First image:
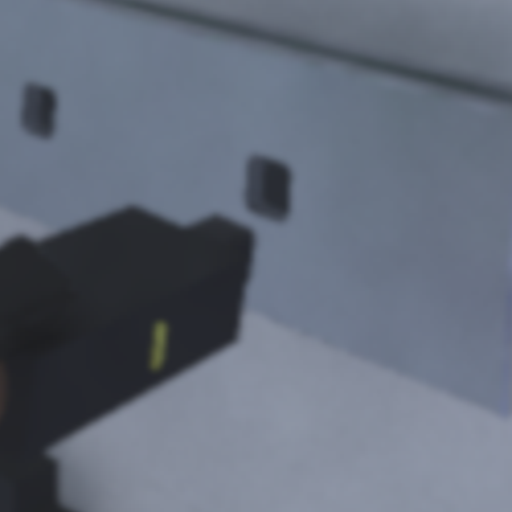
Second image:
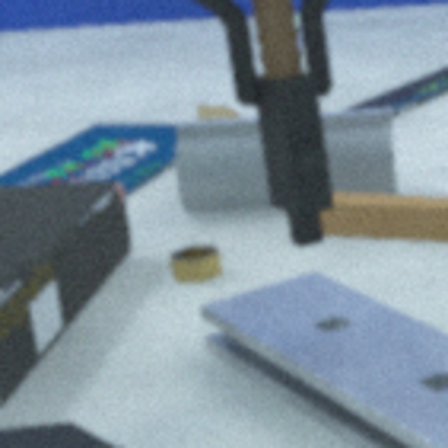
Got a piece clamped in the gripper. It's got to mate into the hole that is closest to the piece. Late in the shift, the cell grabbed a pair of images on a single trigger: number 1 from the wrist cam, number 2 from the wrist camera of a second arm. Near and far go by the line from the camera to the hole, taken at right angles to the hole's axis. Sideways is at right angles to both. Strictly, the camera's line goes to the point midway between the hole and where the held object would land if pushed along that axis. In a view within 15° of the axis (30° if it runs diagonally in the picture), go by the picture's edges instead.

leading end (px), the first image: (231, 248)
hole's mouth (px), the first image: (267, 188)
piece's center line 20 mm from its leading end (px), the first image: (108, 305)
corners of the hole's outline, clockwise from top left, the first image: (247, 150), (292, 165), (288, 226), (243, 210)
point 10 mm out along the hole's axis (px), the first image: (214, 207)
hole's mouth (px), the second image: (332, 324)
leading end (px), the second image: (307, 242)
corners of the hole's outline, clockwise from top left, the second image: (310, 324), (338, 315), (355, 323), (327, 333)
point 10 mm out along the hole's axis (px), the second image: (328, 282)
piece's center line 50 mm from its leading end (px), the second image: (275, 22)
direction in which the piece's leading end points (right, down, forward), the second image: [0.10, 0.97, 0.23]
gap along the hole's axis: 17.1 mm
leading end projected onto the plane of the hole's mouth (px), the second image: (315, 313)
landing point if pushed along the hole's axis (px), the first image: (324, 211)
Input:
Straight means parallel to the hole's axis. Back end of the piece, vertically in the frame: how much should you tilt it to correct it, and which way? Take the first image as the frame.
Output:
2°, up
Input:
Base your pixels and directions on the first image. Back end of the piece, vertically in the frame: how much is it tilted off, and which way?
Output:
2°, down
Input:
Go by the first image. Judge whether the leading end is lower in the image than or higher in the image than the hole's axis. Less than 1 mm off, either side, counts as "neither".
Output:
lower
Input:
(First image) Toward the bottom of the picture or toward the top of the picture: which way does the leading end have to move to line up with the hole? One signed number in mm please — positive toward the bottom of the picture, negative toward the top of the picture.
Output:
-4.7
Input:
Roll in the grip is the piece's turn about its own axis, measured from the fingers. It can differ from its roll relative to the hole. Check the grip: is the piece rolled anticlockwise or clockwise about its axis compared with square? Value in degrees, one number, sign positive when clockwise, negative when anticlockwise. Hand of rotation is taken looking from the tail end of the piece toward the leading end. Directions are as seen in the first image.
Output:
-23
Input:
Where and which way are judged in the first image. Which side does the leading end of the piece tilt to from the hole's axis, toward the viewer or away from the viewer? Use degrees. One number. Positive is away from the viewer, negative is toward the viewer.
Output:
4
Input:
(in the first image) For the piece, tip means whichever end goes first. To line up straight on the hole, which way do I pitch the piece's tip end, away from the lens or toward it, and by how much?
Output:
Toward the lens, 4°
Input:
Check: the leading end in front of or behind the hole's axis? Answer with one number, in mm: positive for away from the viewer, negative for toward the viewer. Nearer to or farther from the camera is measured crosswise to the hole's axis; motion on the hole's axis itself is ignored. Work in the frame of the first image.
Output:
-7.5
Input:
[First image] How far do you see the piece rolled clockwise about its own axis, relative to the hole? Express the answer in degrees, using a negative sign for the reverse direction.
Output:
5
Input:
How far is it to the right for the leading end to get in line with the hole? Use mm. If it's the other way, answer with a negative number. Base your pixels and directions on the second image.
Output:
3.8
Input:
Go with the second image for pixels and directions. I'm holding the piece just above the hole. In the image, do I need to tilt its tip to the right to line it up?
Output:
No
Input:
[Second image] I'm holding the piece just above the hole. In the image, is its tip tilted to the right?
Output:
Yes
